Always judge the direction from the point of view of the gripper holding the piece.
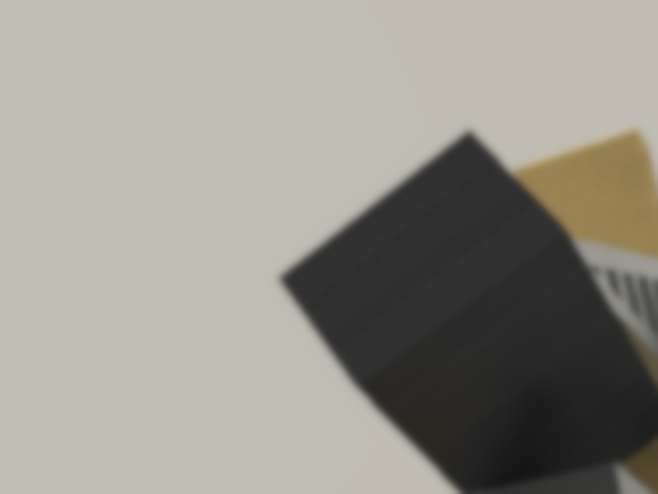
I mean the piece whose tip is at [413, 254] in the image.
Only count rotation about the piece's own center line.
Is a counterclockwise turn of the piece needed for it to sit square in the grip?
Yes

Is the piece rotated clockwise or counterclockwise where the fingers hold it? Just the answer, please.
Clockwise
